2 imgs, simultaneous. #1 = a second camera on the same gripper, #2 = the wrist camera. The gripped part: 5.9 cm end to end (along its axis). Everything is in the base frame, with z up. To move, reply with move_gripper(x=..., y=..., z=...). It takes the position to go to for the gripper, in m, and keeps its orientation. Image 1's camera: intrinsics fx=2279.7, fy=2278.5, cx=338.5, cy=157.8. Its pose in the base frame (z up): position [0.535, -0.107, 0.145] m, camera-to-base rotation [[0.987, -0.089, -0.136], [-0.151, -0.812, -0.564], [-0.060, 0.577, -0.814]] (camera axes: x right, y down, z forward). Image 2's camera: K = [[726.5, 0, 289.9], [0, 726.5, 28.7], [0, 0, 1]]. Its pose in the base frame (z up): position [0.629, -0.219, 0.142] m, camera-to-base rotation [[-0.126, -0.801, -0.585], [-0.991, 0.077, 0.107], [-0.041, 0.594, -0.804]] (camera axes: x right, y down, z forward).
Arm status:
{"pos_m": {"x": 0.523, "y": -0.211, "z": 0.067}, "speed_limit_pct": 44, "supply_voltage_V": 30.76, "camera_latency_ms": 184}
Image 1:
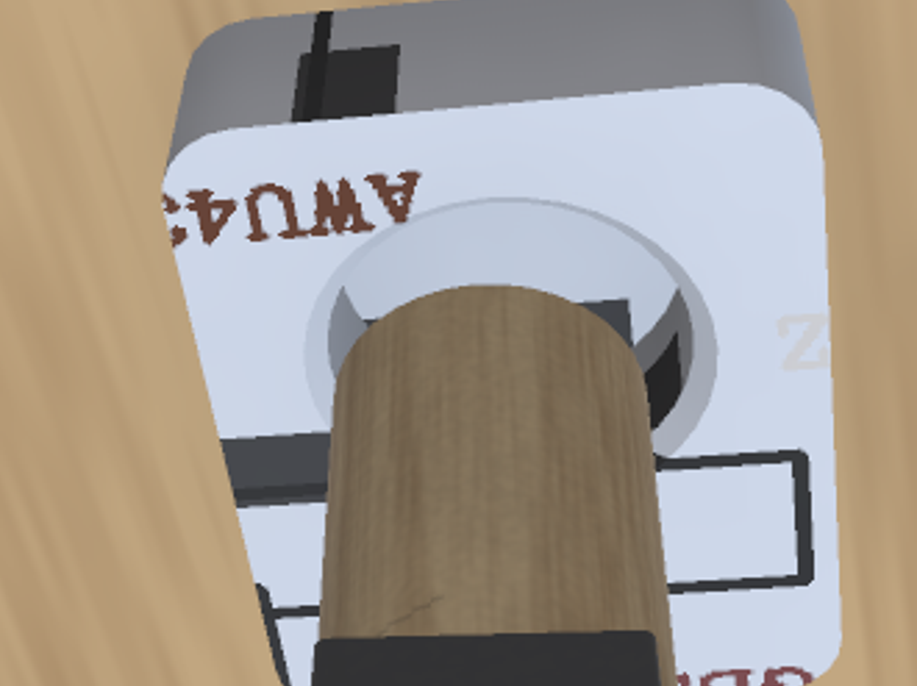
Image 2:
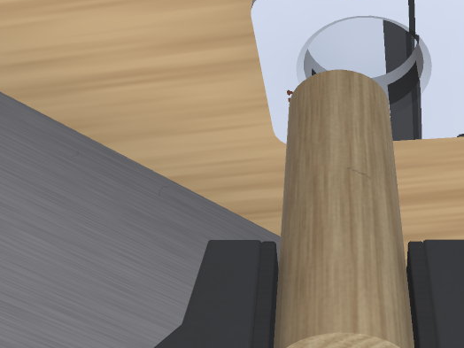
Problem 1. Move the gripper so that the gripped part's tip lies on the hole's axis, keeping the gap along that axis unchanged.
move_gripper(x=0.524, y=-0.217, z=0.067)
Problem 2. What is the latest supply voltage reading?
30.76 V
